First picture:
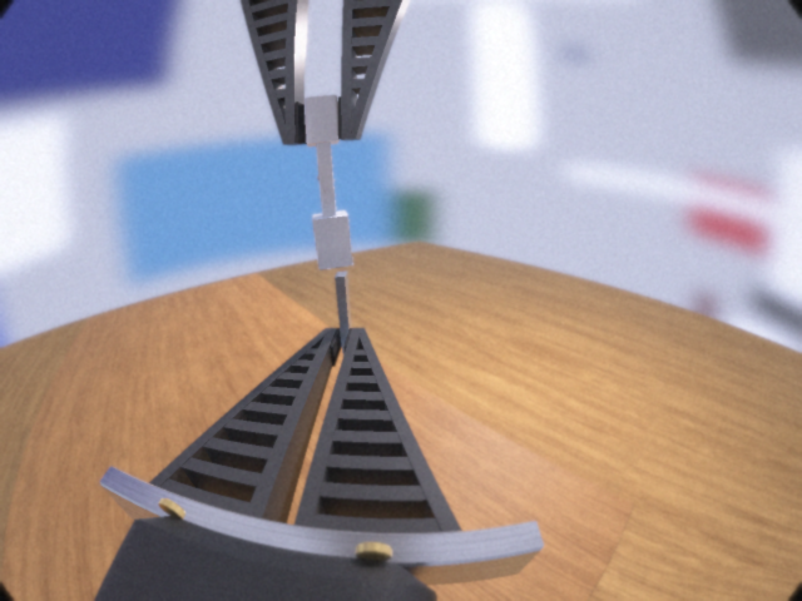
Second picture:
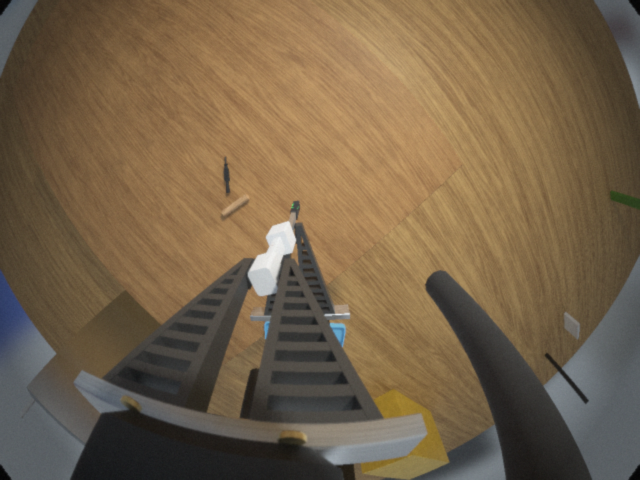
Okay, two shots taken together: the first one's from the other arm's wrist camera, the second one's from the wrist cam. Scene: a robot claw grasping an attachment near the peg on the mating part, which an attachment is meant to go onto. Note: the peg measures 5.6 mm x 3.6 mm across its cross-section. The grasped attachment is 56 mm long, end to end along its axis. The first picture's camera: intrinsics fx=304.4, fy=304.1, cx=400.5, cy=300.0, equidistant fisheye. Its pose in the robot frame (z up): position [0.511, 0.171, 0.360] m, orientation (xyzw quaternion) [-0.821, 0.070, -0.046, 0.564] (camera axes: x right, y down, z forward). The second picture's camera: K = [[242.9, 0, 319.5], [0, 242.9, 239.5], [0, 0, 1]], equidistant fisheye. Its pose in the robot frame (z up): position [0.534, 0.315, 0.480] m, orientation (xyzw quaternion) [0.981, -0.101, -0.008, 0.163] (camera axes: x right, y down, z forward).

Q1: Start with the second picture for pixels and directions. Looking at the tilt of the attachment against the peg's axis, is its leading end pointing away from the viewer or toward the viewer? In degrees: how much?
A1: Toward, 1.1°

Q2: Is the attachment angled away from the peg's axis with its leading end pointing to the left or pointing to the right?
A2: Right

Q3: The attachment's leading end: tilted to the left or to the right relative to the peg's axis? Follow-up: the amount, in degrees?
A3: Right, 2.6°

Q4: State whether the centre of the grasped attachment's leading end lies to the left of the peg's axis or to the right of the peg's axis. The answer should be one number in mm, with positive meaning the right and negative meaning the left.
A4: -3.0

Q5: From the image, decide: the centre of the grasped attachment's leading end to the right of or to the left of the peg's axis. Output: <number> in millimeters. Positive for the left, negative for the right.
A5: +3.0

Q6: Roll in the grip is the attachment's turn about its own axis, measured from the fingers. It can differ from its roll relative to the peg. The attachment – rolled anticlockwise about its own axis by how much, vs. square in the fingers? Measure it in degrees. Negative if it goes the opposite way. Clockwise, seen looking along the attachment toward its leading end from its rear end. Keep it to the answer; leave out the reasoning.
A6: +18.2

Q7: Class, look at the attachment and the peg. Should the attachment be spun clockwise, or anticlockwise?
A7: clockwise

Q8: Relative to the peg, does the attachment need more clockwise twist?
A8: Yes.
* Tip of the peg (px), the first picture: [341, 274]
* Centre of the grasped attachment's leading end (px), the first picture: [335, 262]
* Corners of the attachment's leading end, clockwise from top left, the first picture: [318, 259], [349, 255], [353, 265], [318, 270]
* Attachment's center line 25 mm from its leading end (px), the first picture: [327, 191]
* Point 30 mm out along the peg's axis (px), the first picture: [336, 186]
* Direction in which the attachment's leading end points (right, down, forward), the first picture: [0.05, 0.90, 0.42]
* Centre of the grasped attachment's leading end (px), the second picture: [284, 233]
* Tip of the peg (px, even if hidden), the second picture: [288, 234]
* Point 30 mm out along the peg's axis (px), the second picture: [283, 255]
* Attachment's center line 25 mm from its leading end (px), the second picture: [276, 250]
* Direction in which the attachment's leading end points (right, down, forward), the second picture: [0.03, -0.39, 0.92]
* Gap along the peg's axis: 3.5 mm
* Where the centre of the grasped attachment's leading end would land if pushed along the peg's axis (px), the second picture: [284, 231]
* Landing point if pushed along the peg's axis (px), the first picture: [335, 272]

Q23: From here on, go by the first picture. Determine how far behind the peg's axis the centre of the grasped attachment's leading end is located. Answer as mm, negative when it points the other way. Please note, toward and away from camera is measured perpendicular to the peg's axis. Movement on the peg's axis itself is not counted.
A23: +2.7

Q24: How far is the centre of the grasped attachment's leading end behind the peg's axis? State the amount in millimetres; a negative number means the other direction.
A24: +2.7
